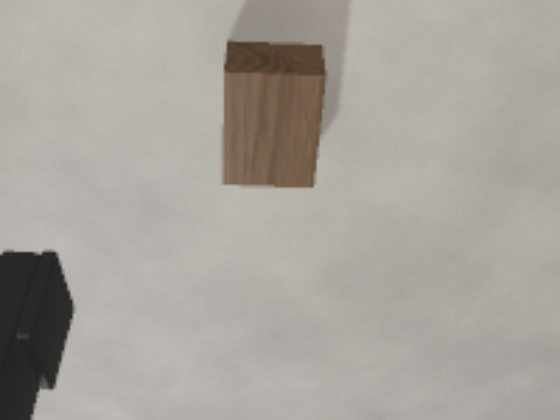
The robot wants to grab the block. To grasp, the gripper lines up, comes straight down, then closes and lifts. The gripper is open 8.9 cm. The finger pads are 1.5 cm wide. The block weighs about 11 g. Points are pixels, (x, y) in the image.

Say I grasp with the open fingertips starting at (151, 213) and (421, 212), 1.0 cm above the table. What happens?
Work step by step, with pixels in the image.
Way in: clear.
Between the pads: nothing. They close 1.0 cm to the side of it.
Answer: The fingers miss it, and close on air.
